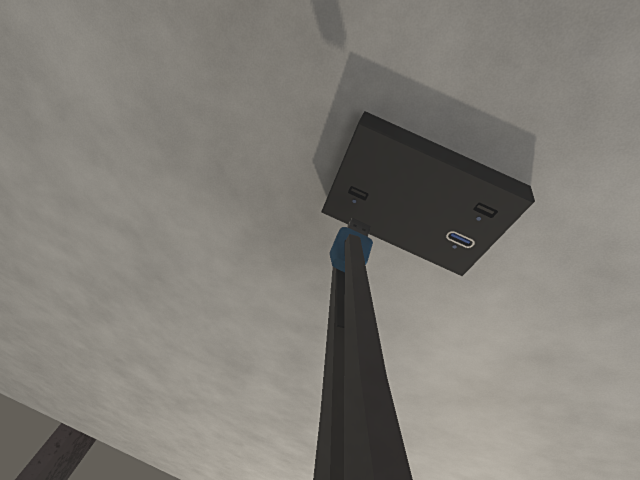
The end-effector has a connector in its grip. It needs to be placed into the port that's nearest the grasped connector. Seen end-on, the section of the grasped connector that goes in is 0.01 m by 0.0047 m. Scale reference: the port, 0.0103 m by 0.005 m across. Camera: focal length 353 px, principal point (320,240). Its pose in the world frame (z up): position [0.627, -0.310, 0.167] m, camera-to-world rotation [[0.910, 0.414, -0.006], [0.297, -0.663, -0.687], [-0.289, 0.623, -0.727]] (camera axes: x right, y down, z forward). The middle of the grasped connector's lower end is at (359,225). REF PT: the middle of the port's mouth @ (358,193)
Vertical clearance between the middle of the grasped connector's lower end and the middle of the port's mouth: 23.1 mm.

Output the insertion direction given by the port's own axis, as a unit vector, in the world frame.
[0.00, 0.00, -1.00]

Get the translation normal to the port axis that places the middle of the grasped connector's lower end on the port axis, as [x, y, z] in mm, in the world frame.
[-6.1, 0.1, 0.0]

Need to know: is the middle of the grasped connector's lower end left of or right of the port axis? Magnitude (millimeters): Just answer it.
6 mm right

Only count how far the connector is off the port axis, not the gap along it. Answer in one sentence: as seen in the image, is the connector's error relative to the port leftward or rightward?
Its error is rightward.

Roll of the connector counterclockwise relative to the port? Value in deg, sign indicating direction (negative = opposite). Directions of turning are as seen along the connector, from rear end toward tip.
-0.9

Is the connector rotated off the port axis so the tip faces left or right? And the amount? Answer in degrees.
0.0°

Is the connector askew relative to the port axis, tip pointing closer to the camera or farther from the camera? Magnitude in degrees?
0.0°

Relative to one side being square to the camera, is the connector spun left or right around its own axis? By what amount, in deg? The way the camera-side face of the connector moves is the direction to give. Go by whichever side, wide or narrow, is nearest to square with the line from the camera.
8.0° right
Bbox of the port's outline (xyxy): [347, 185, 369, 201]
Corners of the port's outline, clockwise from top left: (350,185), (369,193), (365,201), (347,192)
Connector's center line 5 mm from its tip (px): (357,231)
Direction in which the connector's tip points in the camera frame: [0.29, -0.62, 0.73]
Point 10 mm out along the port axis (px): (354,204)
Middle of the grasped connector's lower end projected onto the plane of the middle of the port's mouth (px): (368,198)
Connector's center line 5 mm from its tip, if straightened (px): (357,231)
